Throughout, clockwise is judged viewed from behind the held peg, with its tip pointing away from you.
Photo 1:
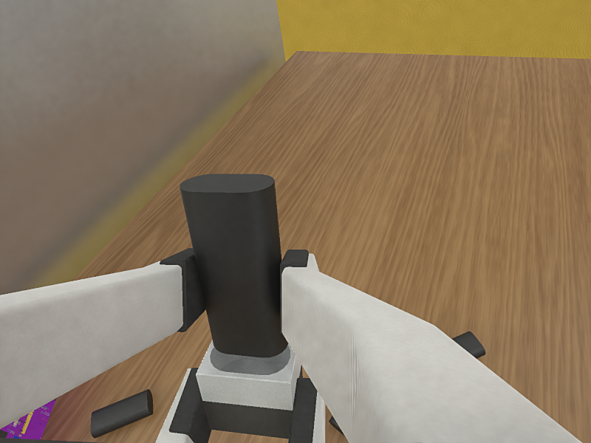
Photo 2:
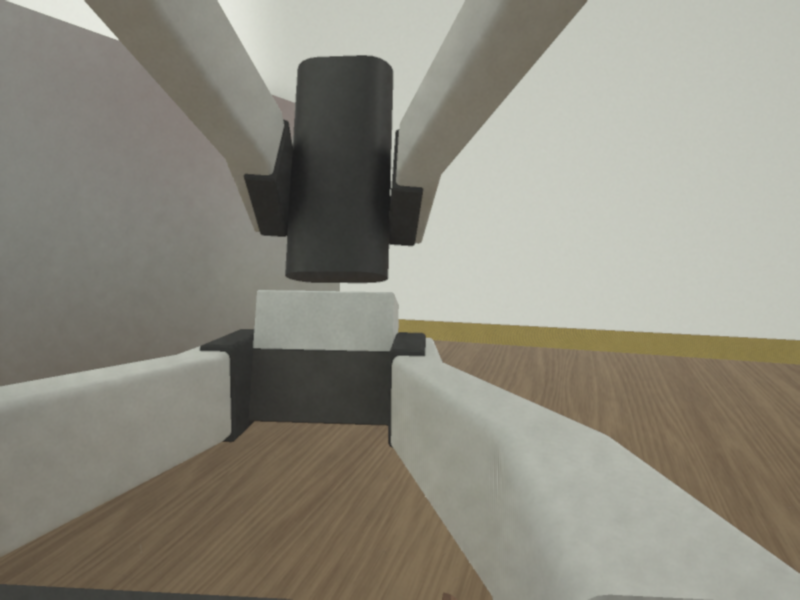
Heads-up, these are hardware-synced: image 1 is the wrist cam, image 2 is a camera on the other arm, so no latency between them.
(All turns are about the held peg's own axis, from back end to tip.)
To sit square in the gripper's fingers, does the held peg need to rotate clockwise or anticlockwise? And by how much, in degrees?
7 degrees anticlockwise

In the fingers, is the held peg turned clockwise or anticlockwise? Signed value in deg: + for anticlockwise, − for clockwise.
-7

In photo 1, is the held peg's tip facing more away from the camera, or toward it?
Away
